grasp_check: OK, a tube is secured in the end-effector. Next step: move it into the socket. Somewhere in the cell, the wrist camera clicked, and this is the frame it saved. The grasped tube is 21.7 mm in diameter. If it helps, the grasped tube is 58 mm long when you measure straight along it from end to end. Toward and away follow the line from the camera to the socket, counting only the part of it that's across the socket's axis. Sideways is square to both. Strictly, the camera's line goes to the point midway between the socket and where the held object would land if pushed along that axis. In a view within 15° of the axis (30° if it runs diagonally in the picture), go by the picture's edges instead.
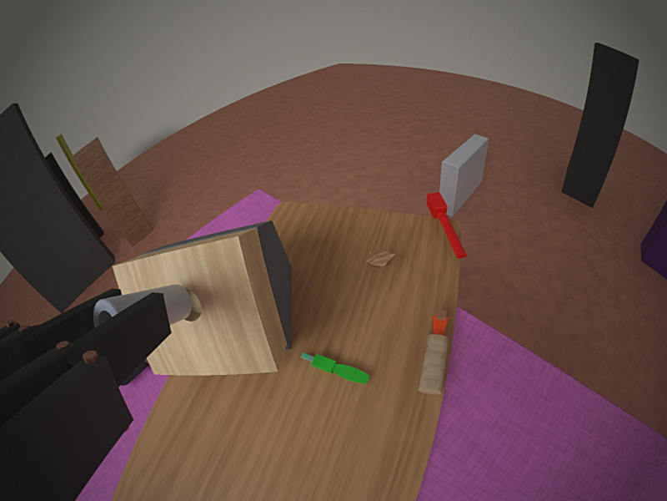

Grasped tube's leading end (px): [177, 302]
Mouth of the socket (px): [186, 305]
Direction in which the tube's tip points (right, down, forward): [0.03, -0.01, 1.00]
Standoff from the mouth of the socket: 9.7 mm
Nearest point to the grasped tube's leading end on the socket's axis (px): [179, 311]
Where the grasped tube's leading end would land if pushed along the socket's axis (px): [184, 296]
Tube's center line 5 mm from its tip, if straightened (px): [172, 305]

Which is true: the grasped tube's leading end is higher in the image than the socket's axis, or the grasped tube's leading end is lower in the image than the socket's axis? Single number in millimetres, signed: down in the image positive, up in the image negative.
-5.2

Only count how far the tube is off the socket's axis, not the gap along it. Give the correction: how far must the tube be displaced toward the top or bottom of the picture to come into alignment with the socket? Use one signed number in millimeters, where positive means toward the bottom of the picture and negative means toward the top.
+5.2 mm

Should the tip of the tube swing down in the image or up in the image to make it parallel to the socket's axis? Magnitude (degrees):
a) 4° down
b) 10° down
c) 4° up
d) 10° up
d

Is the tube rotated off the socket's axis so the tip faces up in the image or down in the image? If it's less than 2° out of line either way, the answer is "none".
Down
